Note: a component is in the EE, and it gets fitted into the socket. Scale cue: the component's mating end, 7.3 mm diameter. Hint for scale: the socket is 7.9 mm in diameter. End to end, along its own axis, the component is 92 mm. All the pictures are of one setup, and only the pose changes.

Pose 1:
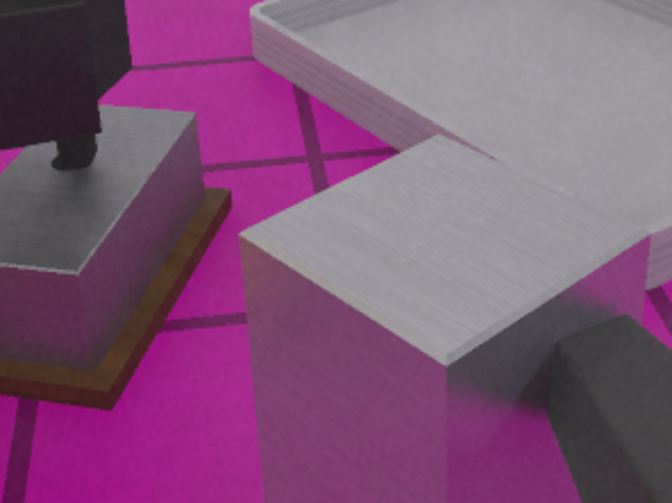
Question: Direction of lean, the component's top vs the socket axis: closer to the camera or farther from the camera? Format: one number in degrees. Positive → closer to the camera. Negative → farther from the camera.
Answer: 0

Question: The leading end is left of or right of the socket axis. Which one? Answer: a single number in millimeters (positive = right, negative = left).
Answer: +1.3
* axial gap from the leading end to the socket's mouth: 0.2 mm

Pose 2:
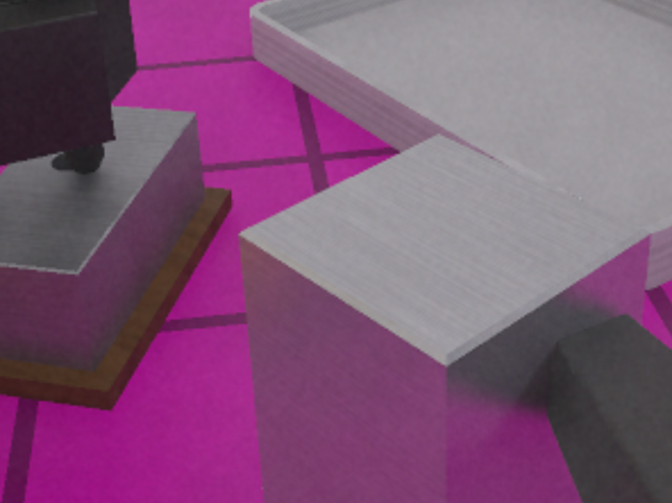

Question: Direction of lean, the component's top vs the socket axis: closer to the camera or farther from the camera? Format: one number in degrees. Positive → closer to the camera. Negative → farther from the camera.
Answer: +2

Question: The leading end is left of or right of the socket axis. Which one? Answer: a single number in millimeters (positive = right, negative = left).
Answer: +2.5
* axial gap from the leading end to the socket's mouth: 0.2 mm

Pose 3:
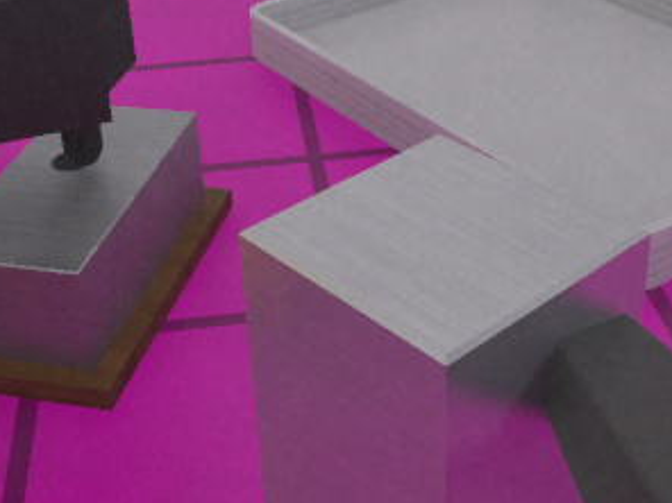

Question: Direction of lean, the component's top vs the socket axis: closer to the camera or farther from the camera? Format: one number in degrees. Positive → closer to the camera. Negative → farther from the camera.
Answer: +1

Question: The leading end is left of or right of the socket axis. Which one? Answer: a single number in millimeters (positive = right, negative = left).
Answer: +2.5
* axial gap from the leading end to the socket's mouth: 1.7 mm

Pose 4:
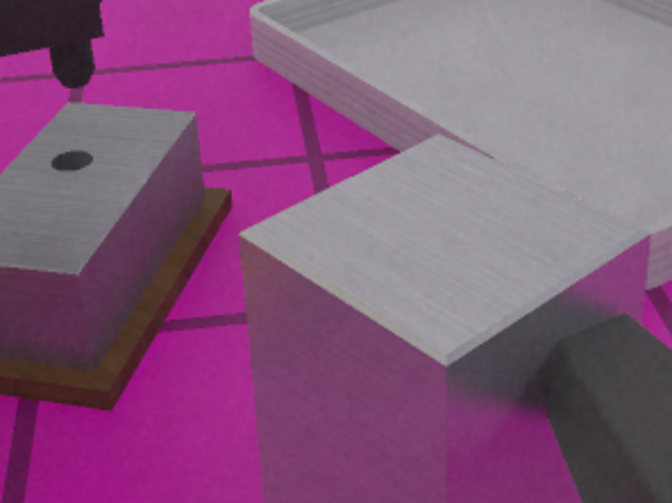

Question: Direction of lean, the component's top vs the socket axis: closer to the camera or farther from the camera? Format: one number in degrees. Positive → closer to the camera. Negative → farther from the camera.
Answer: 0

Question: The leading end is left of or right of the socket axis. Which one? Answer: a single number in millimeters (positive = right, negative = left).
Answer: +3.0
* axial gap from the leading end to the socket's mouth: 19.5 mm

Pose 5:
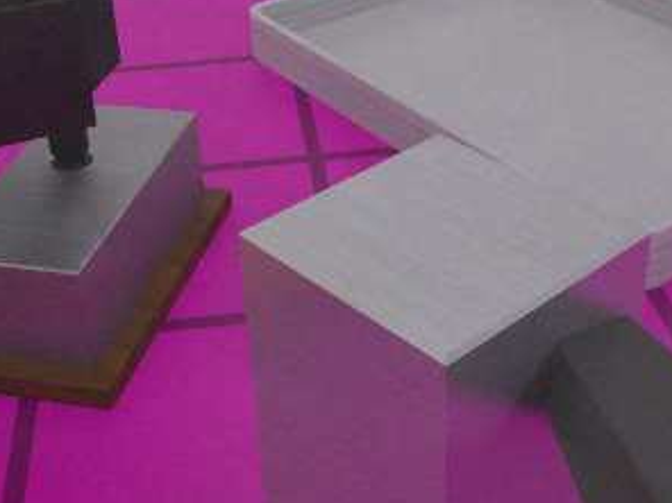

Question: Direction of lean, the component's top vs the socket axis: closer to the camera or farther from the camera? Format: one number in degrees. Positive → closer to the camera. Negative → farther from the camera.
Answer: 0

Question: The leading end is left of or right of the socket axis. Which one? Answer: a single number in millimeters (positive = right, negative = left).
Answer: 0.0
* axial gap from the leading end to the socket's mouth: 0.4 mm

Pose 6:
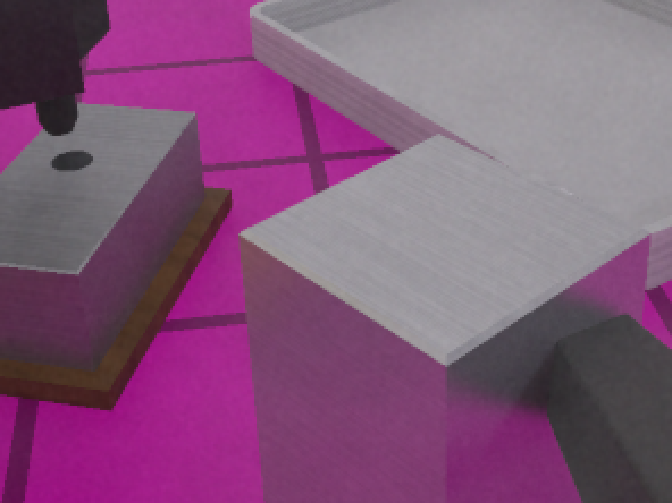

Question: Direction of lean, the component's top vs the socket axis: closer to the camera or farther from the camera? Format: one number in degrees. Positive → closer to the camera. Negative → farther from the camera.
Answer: 0

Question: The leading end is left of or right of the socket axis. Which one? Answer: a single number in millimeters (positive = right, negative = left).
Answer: -1.1
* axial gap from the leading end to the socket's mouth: 7.4 mm
